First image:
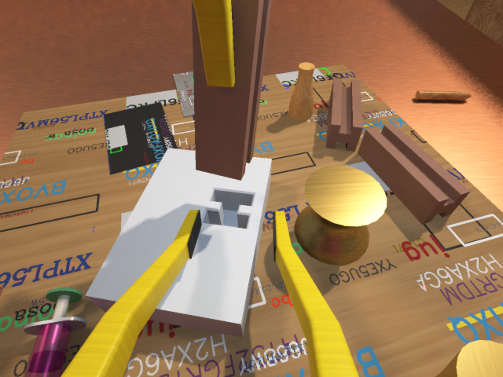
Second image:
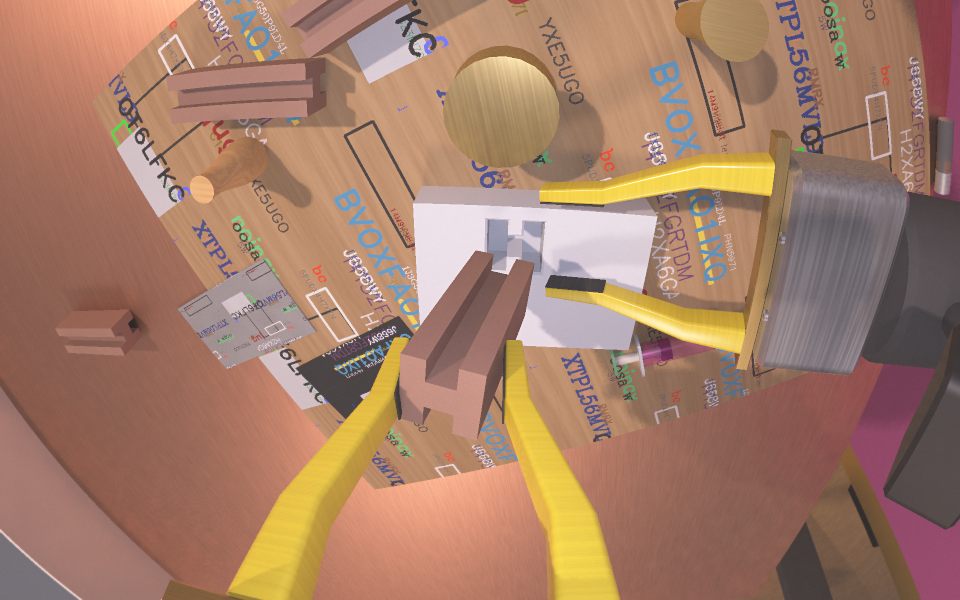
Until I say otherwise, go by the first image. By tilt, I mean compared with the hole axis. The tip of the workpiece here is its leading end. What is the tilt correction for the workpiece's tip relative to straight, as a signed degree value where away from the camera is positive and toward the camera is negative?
+9.1°
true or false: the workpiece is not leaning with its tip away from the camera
true
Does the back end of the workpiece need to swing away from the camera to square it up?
No
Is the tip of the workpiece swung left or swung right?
It's swung left.
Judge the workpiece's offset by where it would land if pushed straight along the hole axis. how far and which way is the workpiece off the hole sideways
1.1 mm right
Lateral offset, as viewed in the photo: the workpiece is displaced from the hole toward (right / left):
Right
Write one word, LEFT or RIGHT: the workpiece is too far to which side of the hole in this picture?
RIGHT
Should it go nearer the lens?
Yes
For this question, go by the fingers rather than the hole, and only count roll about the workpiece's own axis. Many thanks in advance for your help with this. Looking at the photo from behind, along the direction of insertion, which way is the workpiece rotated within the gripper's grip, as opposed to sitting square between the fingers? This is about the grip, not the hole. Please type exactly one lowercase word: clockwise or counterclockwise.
clockwise
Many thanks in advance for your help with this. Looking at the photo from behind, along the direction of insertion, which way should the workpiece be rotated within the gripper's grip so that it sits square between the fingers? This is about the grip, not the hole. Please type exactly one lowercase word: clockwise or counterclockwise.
counterclockwise
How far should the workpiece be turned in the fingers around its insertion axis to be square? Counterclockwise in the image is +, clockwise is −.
7.3°
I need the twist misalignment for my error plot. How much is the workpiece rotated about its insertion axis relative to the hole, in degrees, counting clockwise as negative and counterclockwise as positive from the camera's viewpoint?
-4.9°
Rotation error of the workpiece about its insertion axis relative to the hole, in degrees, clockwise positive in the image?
+4.9
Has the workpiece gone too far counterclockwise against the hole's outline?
No
